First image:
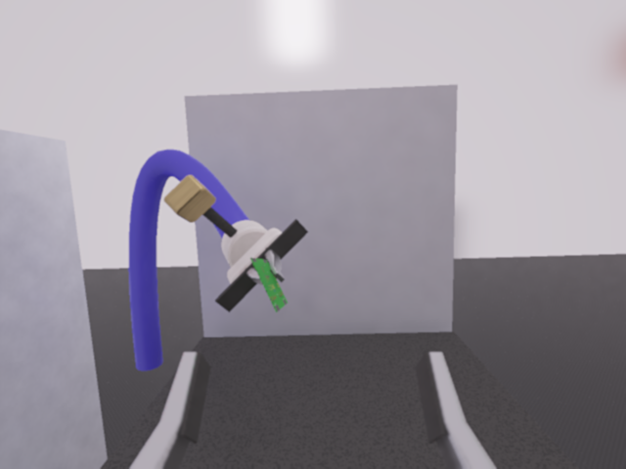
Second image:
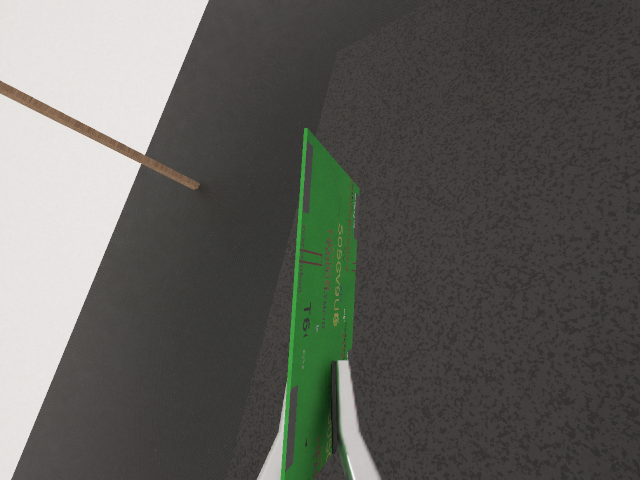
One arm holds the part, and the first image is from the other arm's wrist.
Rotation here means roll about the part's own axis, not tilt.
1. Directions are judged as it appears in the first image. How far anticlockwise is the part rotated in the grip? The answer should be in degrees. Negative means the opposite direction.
-19
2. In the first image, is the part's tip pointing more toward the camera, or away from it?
Toward
